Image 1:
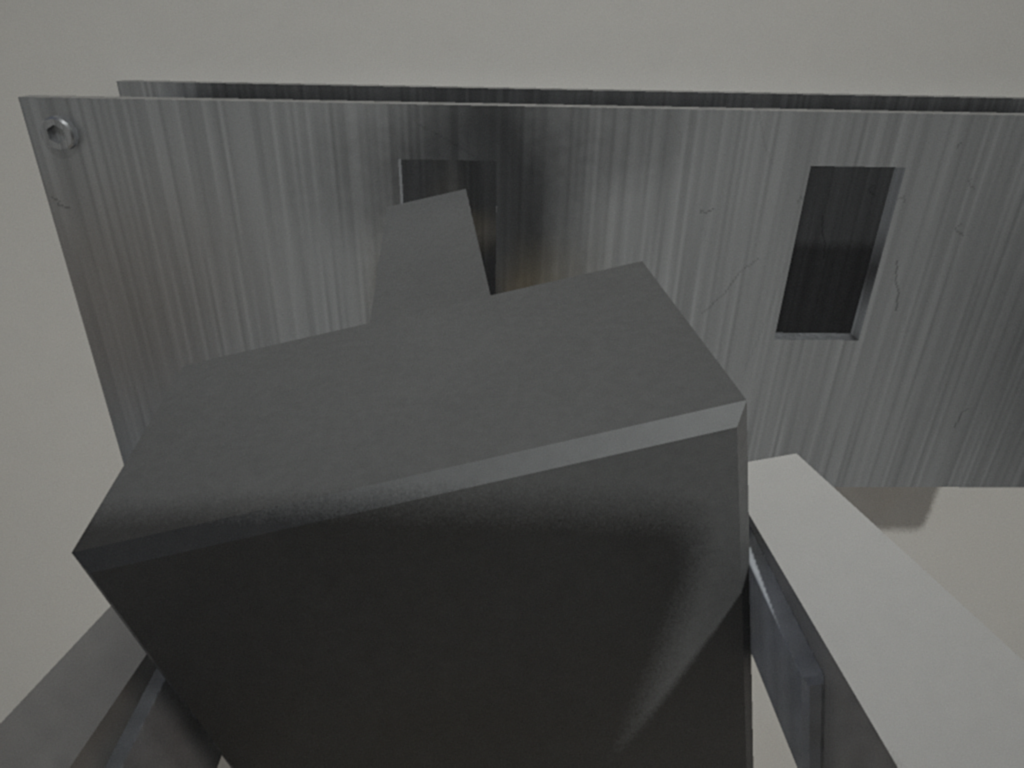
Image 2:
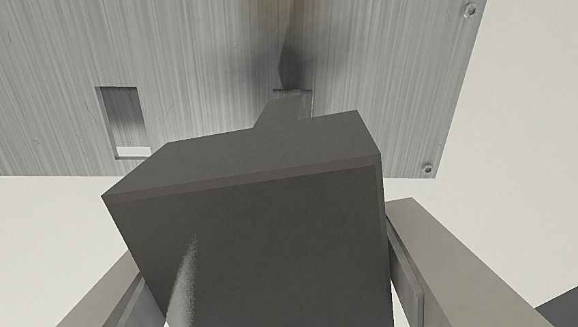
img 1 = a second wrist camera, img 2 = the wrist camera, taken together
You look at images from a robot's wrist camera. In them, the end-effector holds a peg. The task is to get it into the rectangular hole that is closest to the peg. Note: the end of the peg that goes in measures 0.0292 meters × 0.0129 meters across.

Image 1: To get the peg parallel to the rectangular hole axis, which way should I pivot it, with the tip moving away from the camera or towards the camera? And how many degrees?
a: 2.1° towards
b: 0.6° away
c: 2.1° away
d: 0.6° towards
c
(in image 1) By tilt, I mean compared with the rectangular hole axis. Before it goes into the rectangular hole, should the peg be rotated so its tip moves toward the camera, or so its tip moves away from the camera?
It should be rotated so its tip moves away from the camera.
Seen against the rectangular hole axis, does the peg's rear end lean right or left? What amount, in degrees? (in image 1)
right, 5.7°
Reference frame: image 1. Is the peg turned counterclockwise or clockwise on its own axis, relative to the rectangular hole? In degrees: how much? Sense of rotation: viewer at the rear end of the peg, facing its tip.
counterclockwise, 12.4°
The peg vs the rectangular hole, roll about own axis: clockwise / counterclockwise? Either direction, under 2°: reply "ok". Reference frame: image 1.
counterclockwise
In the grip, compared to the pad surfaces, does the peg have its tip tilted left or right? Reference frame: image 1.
left
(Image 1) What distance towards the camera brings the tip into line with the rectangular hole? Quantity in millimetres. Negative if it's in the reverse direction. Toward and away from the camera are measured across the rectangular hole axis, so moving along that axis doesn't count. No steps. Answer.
1.4
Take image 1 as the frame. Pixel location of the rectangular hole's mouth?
[449, 253]
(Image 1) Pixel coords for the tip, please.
[448, 279]
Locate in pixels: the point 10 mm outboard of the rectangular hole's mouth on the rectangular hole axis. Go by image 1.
[446, 271]
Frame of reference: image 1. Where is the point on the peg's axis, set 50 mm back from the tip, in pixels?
[462, 452]
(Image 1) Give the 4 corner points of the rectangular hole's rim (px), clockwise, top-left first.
[398, 159], [496, 160], [495, 337], [407, 336]
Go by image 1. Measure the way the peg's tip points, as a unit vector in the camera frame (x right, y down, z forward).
[-0.11, -0.51, 0.85]
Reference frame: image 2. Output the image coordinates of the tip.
[292, 132]
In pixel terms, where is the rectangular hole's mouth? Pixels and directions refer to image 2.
[292, 127]
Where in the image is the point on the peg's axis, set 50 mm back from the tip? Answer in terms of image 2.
[280, 195]
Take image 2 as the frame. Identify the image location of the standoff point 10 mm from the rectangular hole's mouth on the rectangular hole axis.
[292, 136]
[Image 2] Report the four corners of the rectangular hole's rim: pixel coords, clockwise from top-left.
[272, 88], [313, 89], [309, 161], [272, 160]
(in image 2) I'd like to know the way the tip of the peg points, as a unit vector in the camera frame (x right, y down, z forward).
[0.07, -0.42, 0.90]
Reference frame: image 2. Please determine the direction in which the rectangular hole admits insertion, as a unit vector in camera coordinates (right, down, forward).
[-0.02, -0.47, 0.88]
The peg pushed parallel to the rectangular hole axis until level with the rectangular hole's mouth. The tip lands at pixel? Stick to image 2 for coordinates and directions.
[291, 124]
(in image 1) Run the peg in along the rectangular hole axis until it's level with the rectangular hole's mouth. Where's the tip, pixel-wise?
[451, 261]
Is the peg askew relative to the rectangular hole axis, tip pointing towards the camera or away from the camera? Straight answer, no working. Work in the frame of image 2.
away
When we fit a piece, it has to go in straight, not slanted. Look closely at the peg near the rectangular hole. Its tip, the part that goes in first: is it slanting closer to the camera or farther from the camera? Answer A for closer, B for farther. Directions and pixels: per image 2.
B
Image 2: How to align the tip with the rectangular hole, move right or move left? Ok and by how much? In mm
right, 0.1 mm
